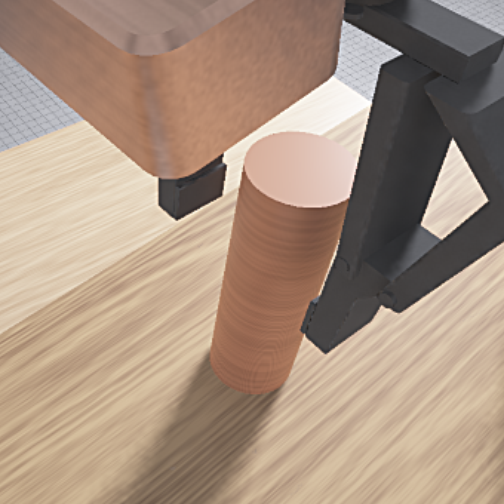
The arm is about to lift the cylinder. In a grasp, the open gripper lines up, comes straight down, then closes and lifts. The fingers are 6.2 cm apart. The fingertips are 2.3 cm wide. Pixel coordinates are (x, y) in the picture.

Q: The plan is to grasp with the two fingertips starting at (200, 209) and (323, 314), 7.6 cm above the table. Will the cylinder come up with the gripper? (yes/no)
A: yes
